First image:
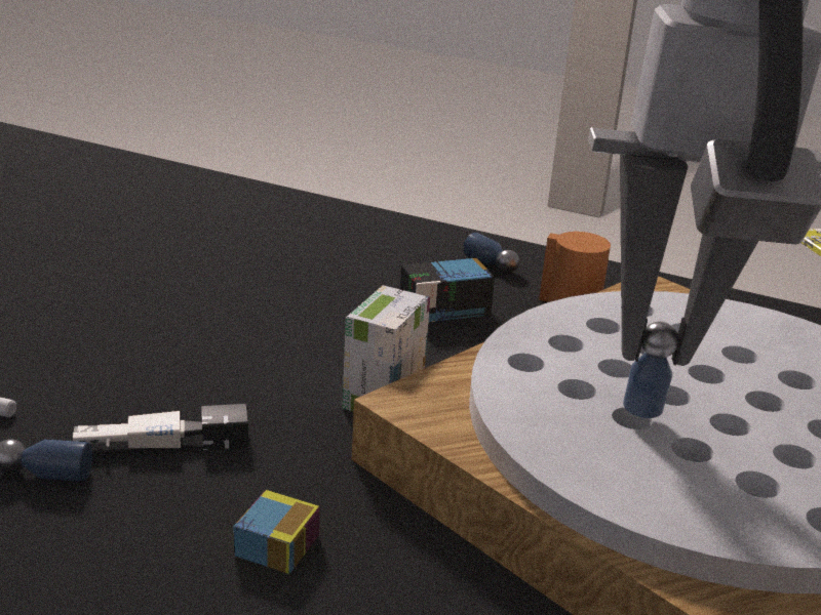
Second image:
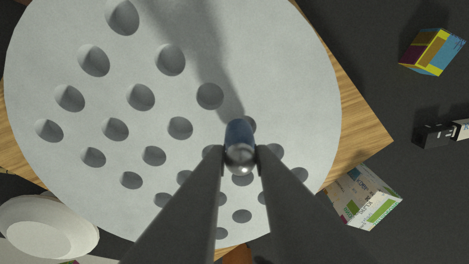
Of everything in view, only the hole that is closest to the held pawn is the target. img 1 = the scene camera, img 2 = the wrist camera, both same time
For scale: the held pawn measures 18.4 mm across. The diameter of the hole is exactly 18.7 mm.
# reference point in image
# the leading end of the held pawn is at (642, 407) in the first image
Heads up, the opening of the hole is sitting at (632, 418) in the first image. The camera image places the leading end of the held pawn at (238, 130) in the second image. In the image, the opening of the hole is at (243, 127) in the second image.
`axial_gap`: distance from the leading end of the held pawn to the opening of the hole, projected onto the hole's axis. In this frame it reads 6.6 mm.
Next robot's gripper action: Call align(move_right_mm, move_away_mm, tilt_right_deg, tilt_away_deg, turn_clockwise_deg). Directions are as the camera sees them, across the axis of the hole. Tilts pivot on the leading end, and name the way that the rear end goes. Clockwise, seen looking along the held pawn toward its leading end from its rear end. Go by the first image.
align(-3.8, -0.5, -2, 1, 0)
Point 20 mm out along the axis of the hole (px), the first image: (639, 381)
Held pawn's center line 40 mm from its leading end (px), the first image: (661, 332)
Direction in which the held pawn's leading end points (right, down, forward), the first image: [-0.09, 0.87, 0.48]
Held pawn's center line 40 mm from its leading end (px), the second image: (240, 163)
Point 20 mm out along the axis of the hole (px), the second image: (246, 140)
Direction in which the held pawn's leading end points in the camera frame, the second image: [0.00, -0.40, 0.92]
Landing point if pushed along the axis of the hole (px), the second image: (238, 126)
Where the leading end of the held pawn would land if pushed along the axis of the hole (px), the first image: (640, 419)

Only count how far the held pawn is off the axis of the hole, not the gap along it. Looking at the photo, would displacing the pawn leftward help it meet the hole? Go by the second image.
No

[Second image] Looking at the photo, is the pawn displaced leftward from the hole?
Yes
